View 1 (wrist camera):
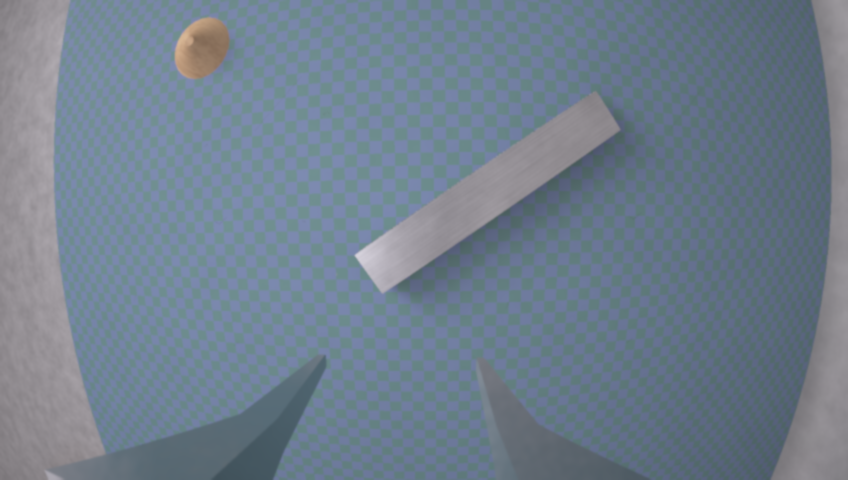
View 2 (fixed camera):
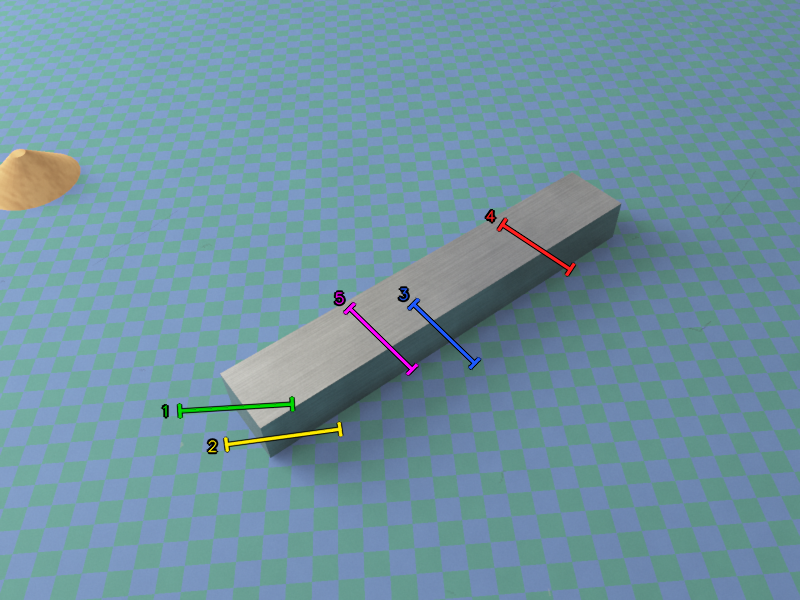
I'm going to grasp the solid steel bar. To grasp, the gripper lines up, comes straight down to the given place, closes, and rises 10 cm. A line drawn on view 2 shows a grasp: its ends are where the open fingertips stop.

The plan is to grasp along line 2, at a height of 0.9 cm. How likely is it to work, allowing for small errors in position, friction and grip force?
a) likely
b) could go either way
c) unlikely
c
